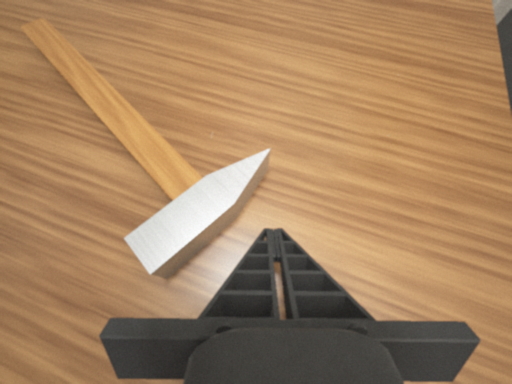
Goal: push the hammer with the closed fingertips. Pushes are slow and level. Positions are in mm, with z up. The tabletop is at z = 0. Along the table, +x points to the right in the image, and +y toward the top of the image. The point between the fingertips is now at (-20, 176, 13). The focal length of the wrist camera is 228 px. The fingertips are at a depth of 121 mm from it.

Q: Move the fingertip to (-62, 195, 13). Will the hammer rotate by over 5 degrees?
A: No.

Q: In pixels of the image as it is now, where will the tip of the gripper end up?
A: (197, 199)

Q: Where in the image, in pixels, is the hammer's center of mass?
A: (183, 192)

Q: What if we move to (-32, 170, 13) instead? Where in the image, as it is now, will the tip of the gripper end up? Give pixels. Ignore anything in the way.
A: (248, 242)

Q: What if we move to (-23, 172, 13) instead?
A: (266, 239)

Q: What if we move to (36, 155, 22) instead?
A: (397, 271)

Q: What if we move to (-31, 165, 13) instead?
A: (250, 252)
